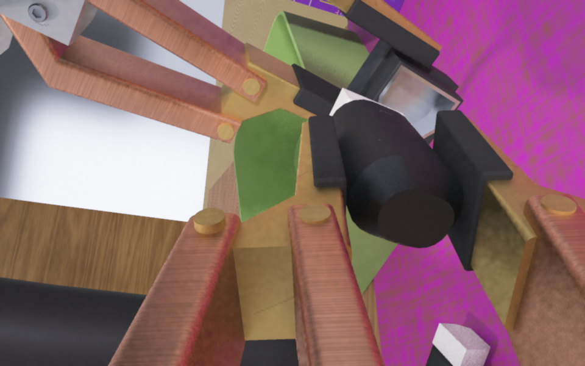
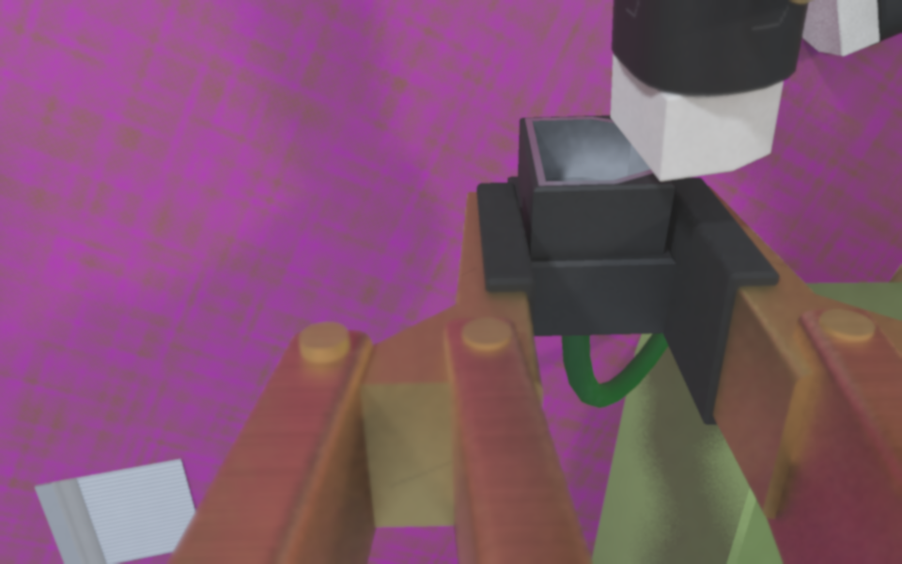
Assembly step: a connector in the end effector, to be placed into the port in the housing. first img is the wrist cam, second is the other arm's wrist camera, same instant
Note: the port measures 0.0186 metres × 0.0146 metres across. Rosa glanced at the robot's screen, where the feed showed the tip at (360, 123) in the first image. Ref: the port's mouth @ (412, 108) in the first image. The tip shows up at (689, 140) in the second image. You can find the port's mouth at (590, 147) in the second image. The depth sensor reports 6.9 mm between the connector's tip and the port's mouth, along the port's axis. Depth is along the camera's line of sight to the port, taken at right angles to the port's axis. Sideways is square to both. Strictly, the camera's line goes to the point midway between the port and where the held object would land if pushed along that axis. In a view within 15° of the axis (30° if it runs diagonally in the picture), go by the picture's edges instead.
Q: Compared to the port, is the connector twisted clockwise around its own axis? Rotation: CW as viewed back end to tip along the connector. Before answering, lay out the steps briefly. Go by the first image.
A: Across its tip, its midline runs from (349, 145) to (372, 100)
Matched to the port, that would run from (346, 144) to (375, 101)
So it's rolled about 7° counterclockwise
So: no

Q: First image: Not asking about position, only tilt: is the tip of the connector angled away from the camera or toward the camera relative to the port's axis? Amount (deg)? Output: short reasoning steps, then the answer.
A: If it were straight, the connector would be seen about 24° from end-on
It's seen about 23° from end-on
Its back end leans 24 - 23 = 1° toward the camera, so its tip points away from the camera
So: away, 1 degree

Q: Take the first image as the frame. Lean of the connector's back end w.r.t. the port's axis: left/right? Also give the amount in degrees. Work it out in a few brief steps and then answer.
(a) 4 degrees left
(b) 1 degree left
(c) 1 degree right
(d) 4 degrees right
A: Tip at (360, 123)
30 mm back along its center line: (388, 171)
If it were straight, that would be at (380, 176)
The difference has a component of 9.1 px right
At about 4.77 px/mm, that's 9.1 / 4.77 = 1.9 mm
Its back end leans asin(1.9 / 30) = 4° that way, so its tip points left
So: d
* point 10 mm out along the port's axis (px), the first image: (421, 122)
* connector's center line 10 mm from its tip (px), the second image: (698, 57)
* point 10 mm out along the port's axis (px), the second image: (597, 78)
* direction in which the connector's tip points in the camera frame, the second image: [0.09, 0.81, 0.58]
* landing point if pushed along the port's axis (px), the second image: (680, 190)
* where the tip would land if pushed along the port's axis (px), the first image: (357, 114)
